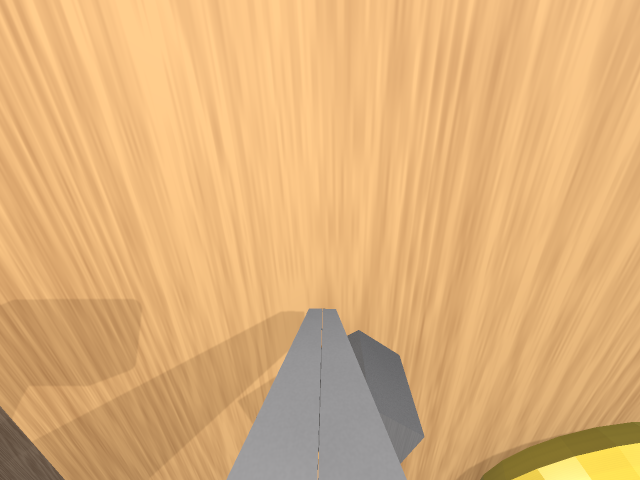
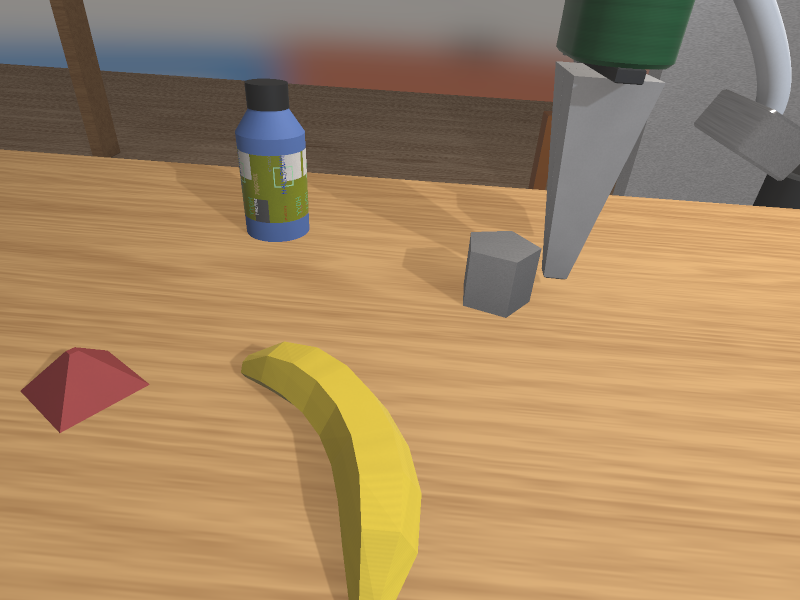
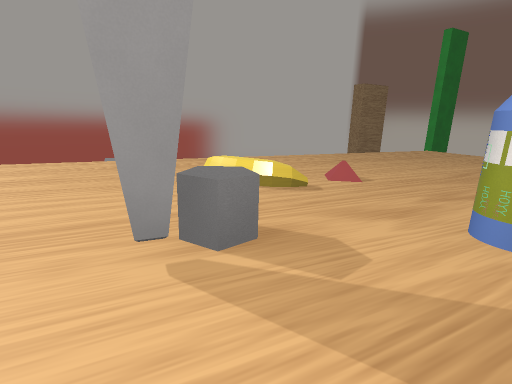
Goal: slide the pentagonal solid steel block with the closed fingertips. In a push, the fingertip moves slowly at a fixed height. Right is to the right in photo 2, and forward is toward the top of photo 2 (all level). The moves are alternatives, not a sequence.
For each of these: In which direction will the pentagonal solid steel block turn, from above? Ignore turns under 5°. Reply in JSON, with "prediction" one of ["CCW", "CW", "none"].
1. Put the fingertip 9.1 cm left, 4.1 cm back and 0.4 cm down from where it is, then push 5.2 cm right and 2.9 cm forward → {"prediction": "none"}
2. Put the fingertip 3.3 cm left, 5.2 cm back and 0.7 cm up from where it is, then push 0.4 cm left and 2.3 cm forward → {"prediction": "none"}
